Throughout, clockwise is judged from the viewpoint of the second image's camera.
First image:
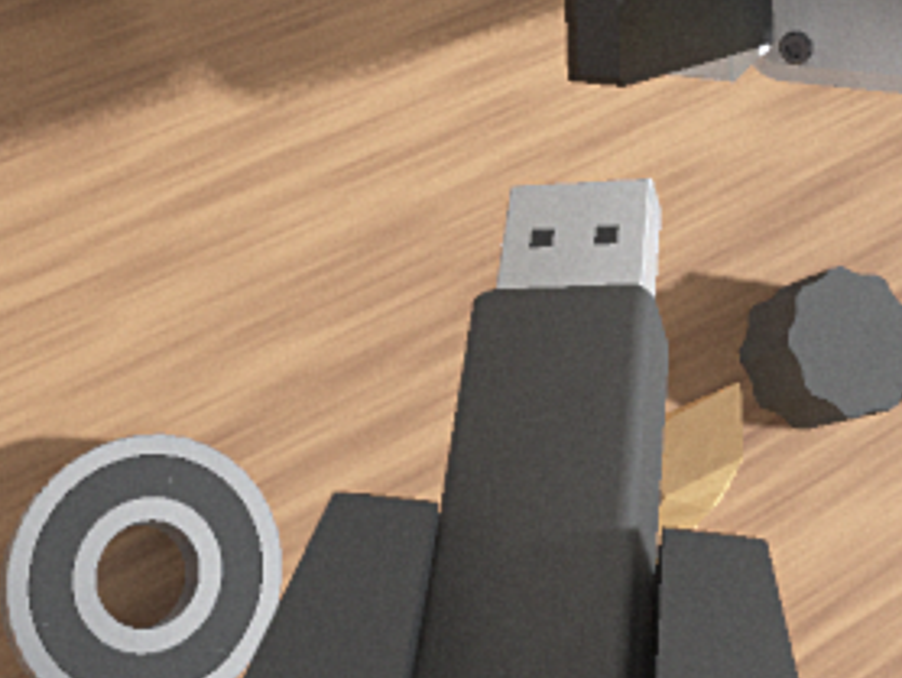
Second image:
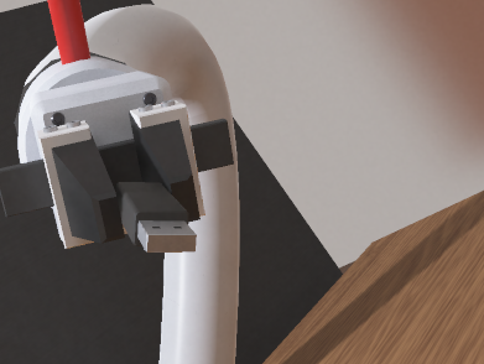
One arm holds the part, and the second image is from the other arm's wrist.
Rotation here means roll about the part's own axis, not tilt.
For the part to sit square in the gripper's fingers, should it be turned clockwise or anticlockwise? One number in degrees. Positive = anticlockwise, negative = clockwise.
14
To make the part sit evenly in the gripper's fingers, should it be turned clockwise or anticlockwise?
anticlockwise
